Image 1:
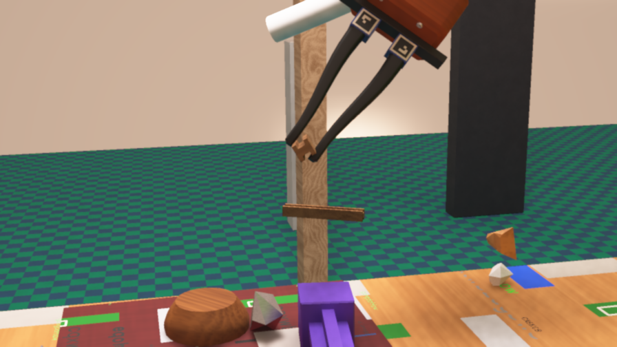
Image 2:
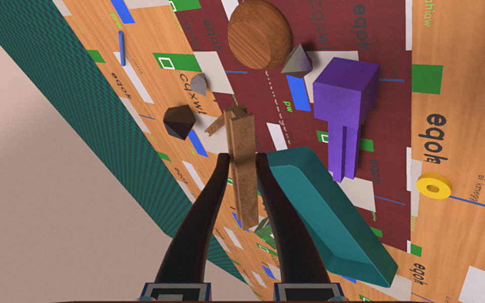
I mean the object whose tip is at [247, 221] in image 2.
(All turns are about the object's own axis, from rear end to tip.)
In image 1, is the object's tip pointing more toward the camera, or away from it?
Toward
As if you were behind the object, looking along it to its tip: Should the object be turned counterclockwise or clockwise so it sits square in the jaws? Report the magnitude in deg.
Clockwise, 23 deg
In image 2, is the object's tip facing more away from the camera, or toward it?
Away
